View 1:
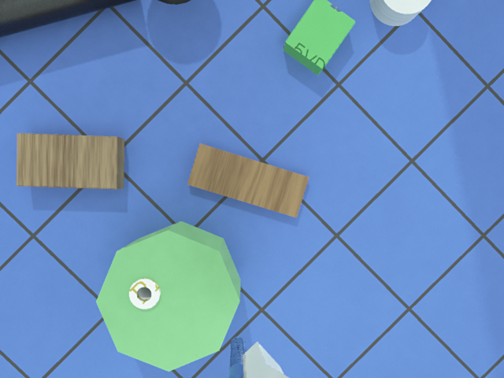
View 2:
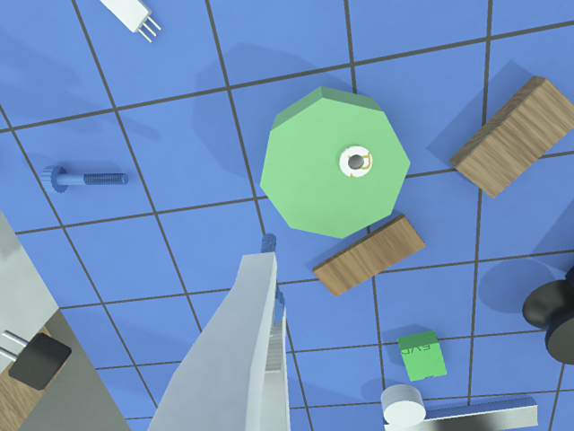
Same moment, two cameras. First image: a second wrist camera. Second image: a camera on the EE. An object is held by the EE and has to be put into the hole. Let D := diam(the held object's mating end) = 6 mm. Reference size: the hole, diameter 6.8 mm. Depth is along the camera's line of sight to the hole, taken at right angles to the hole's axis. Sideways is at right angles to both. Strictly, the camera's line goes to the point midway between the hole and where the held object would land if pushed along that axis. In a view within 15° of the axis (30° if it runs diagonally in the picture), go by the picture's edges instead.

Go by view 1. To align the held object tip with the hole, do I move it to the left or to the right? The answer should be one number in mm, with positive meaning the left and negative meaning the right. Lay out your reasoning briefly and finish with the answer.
Tip at [238, 343], hole at [144, 294]
Gap along the axis ≈ 18.1 mm
Pushed straight in, it lands at [238, 323]
Its miss has a component of 98.7 px to the right
Scale that way ≈ 2.24 px/mm
Offset = 98.7 / 2.24 = 44.1 mm
So: 44.1

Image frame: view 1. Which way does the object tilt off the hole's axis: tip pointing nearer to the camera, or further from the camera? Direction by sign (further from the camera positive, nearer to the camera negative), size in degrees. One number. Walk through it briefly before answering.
If it were straight, the object would be seen about 27° from end-on
It's seen about 24° from end-on
Its tail end leans 27 - 24 = 3° nearer to the camera, so its tip points further from the camera
So: 3
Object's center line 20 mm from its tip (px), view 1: [238, 370]
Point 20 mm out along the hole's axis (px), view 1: [128, 313]
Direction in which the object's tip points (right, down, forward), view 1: [-0.04, 0.03, 1.00]
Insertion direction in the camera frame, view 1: [-0.02, -0.03, 1.00]
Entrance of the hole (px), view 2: [355, 162]
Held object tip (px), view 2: [269, 238]
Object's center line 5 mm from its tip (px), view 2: [268, 245]
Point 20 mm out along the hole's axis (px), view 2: [361, 180]
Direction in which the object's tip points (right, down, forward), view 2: [0.02, -0.51, 0.86]
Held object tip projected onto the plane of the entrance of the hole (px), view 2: [273, 218]
